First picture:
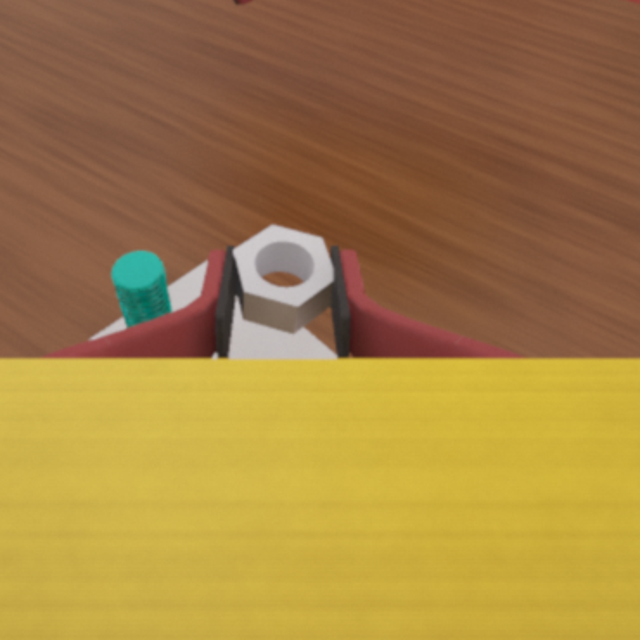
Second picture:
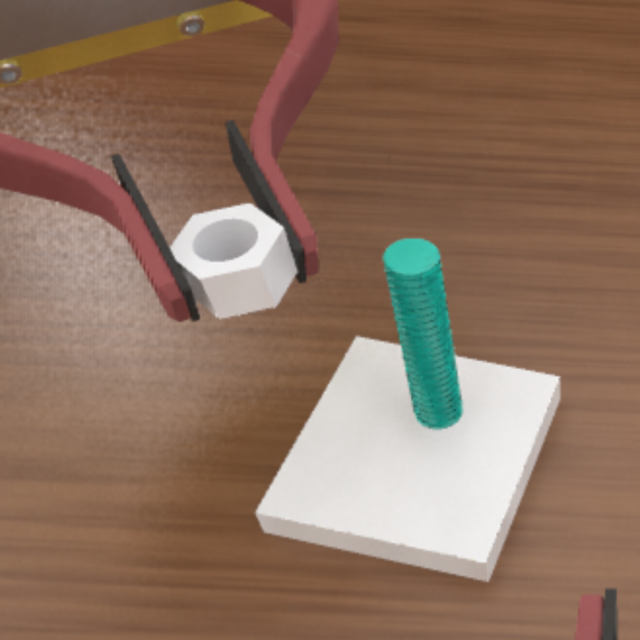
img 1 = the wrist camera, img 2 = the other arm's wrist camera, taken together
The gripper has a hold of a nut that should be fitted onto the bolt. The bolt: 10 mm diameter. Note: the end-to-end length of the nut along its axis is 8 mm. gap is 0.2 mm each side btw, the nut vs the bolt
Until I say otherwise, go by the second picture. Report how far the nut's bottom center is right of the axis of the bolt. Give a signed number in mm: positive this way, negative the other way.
-27.9

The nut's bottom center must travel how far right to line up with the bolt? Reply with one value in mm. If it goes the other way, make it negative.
27.9

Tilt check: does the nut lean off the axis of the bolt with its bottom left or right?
right

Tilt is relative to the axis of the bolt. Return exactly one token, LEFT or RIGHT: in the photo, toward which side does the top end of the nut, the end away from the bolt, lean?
LEFT
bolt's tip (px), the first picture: (137, 268)
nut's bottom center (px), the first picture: (281, 293)
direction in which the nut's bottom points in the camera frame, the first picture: [-0.07, 0.65, 0.76]
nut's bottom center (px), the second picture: (244, 282)
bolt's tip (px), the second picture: (411, 254)
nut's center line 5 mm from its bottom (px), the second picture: (233, 257)
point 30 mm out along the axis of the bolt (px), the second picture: (381, 86)
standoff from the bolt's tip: 0.8 mm
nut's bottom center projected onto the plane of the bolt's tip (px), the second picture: (245, 285)
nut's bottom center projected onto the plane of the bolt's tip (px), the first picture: (281, 296)
